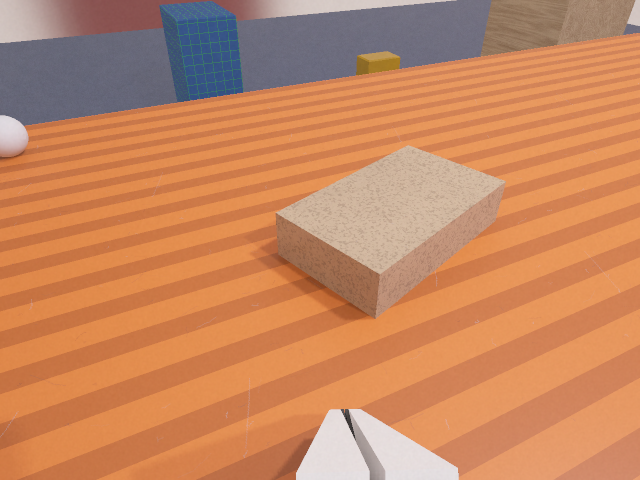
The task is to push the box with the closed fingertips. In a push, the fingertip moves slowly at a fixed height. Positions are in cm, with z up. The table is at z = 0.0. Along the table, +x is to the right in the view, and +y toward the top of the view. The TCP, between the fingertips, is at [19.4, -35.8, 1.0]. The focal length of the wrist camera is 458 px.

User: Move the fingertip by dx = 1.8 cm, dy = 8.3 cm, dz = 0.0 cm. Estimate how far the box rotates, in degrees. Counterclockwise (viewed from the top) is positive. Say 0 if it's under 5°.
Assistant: 0

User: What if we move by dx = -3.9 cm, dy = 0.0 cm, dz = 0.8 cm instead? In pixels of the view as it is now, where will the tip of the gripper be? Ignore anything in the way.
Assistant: [212, 408]
